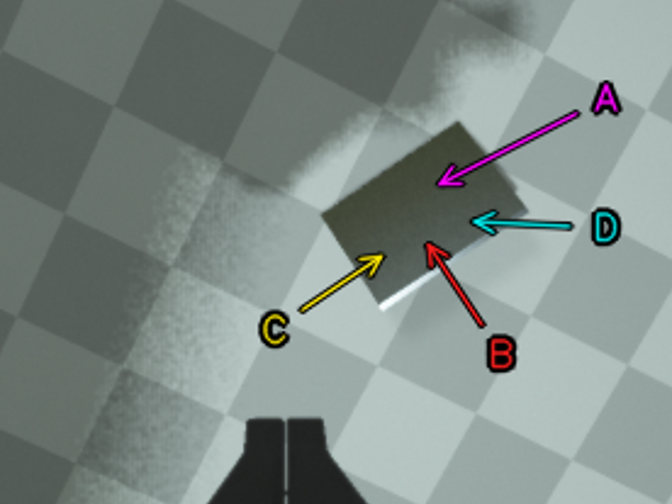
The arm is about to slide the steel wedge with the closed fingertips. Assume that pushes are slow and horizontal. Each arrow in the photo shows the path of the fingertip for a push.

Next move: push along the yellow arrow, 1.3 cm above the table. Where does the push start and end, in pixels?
From (302, 309) to (381, 256)

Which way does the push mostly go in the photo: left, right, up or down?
right

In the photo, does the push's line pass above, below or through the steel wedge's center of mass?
Through it

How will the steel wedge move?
It slides along with almost no turn.
